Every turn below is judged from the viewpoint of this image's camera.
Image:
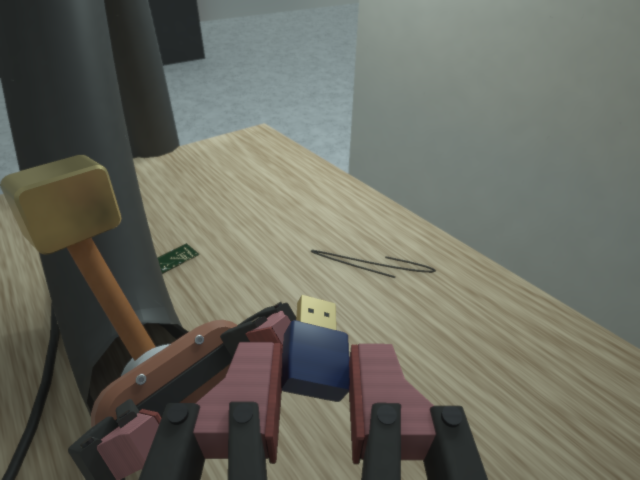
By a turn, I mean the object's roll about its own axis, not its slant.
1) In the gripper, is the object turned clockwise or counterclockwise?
Clockwise

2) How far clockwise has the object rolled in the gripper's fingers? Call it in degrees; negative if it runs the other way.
+21

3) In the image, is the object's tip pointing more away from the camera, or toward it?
Away
